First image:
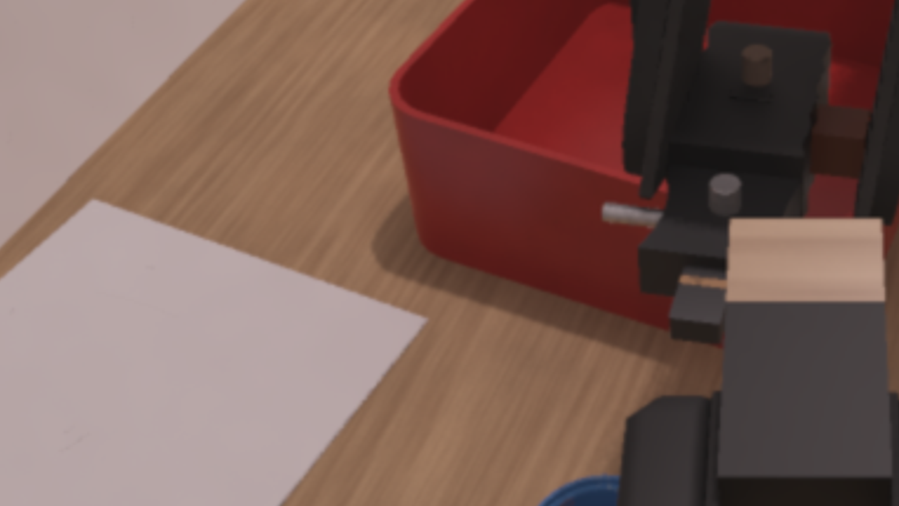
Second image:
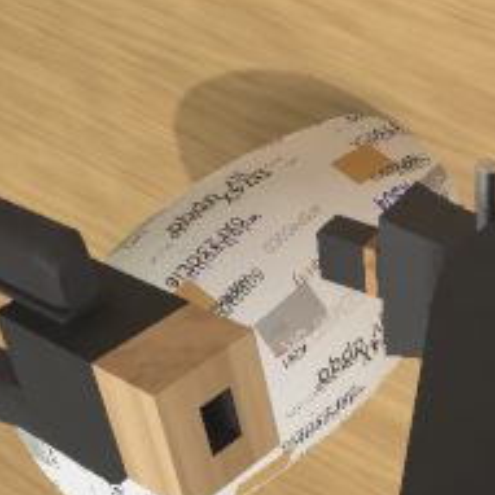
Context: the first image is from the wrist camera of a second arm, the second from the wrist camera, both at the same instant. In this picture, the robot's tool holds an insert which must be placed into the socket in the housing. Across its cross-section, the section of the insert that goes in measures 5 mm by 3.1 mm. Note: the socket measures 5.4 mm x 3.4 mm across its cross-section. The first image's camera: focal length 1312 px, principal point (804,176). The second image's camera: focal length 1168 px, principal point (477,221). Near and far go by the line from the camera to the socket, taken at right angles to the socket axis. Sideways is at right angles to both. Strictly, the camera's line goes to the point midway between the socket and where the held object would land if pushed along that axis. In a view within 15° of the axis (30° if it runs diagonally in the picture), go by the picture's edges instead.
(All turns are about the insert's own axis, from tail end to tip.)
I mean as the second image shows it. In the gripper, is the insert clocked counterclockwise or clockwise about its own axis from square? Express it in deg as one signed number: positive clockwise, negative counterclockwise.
6
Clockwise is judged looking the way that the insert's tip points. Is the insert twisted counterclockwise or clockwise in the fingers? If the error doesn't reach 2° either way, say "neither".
Clockwise
